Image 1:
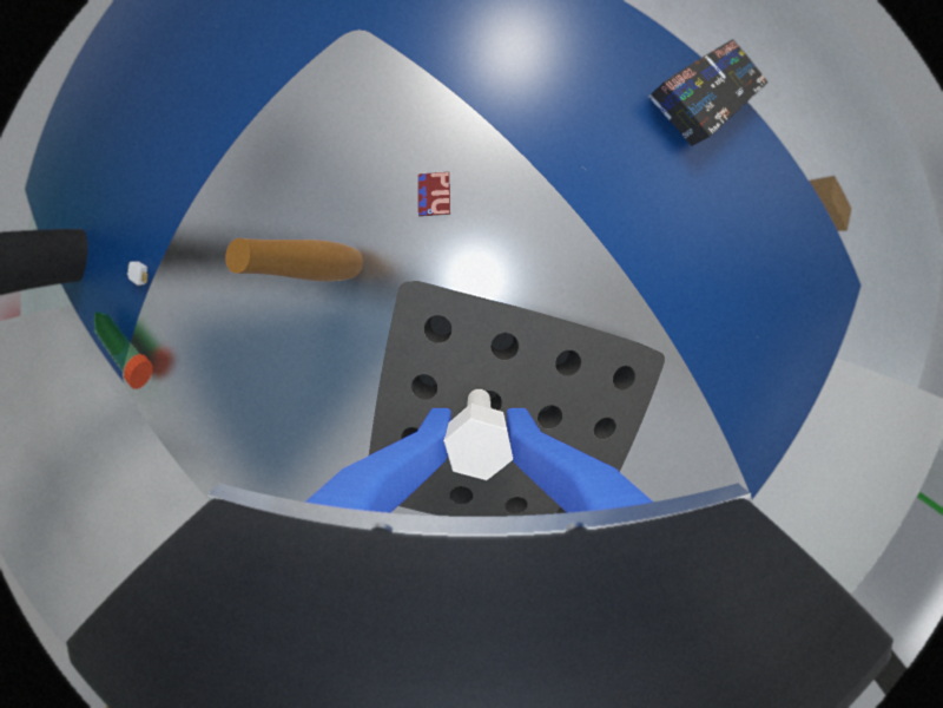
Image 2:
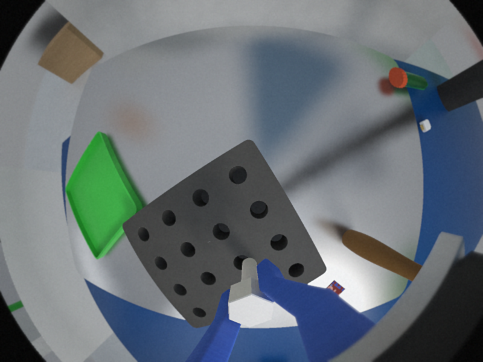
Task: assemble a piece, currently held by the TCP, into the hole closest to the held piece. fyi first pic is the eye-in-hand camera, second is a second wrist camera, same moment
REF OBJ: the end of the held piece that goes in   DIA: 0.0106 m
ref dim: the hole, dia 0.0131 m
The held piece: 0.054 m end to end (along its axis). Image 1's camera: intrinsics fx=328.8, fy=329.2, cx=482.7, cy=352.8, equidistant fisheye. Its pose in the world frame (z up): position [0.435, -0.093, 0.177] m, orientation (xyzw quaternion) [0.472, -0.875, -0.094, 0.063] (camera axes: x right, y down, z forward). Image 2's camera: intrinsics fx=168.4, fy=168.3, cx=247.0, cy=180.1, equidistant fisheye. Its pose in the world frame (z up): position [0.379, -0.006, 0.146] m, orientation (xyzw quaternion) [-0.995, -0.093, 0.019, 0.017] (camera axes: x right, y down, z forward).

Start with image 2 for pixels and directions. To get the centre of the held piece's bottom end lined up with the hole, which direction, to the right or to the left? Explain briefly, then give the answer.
Tip at (249, 263), hole at (241, 262)
Gap along the axis ≈ 3.5 mm
Pushed straight in, it lands at (249, 261)
Its miss has a component of 7.6 px to the right
Scale that way ≈ 1.31 px/mm
Offset = 7.6 / 1.31 = 5.8 mm
=> left

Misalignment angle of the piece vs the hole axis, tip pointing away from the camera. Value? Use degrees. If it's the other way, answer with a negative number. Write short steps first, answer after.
If it were straight, the piece would be seen about 26° from end-on
It's seen about 27° from end-on
Its back end leans 27 - 26 = 1° further from the camera, so its tip points nearer to the camera
=> -1

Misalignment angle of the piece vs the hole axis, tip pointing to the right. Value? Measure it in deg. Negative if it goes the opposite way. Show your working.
Tip at (249, 263)
50 mm back along its center line: (250, 307)
If it were straight, that would be at (246, 306)
The difference has a component of 3.8 px to the right
At about 2.08 px/mm, that's 3.8 / 2.08 = 1.8 mm
Its back end leans asin(1.8 / 50) = 2° that way, so its tip points to the left
=> -2

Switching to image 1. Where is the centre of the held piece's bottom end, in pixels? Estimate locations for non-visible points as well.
(478, 399)

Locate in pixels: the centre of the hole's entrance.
(488, 403)

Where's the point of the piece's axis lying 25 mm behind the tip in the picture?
(478, 418)

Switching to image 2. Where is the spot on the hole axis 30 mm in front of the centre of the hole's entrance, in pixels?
(238, 283)

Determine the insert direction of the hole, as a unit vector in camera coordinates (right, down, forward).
[0.03, 0.04, 1.00]

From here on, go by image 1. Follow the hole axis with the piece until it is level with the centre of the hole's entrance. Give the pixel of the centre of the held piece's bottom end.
(478, 396)

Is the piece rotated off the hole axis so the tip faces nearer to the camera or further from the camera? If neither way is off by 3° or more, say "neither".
neither

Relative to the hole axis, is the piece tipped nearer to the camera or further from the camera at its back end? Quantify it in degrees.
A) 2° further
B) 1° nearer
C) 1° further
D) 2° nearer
D
